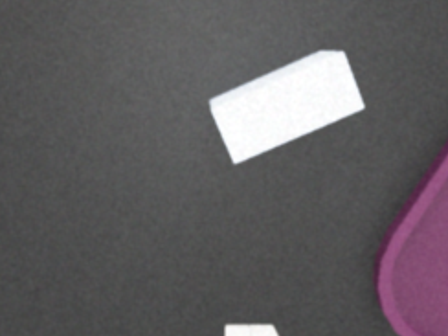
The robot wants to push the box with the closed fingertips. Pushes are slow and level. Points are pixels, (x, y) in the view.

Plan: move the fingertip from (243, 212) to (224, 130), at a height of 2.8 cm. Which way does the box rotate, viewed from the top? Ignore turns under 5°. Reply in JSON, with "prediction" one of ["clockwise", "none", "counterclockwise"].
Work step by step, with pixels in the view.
In the view, it goes mostly up.
The center of mass is at (280, 103).
The push's line passes left of the center of mass.
Pushing up, left of the center of mass, turns it clockwise.
Answer: {"prediction": "clockwise"}
